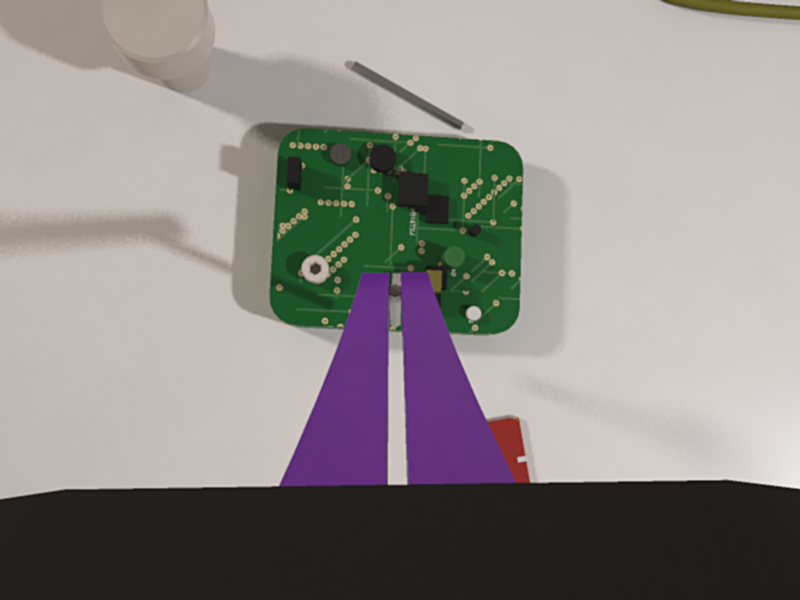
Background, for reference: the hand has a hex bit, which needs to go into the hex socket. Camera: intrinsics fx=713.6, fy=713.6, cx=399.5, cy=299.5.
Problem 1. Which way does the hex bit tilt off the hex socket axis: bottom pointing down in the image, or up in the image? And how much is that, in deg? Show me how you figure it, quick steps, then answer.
Bottom at (395, 322)
30 mm back along its center line: (395, 298)
If it were straight, that would be at (405, 313)
The difference has a component of 14.8 px up in the image
At about 4.38 px/mm, that's 14.8 / 4.38 = 3.4 mm
Its tail end leans asin(3.4 / 30) = 7° that way, so its bottom points down in the image
=> 7° down
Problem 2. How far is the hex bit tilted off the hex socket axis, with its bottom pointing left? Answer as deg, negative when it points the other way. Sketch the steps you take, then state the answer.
Bottom at (395, 322)
30 mm back along its center line: (395, 298)
If it were straight, that would be at (405, 313)
The difference has a component of 9.8 px left
At about 4.38 px/mm, that's 9.8 / 4.38 = 2.2 mm
Its tail end leans asin(2.2 / 30) = 4° that way, so its bottom points right
=> -4
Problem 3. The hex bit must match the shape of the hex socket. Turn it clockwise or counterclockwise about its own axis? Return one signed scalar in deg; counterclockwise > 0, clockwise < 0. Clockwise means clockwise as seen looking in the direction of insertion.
-3
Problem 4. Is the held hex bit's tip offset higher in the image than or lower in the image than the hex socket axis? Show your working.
Bottom at (395, 322), hex socket at (315, 268)
Gap along the axis ≈ 11.5 mm
Pushed straight in, it lands at (392, 324)
Its miss has a component of 55.6 px down in the image
Scale that way ≈ 3.5 px/mm
Offset = 55.6 / 3.5 = 15.9 mm
=> Lower
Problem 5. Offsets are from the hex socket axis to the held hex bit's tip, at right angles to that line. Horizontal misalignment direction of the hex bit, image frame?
right
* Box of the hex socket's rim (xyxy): [309, 262, 320, 274]
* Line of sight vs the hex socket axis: 8°
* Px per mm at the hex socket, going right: 3.5
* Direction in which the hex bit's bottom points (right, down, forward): [0.00, 0.21, 0.98]
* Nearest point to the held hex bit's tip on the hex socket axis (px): (313, 262)
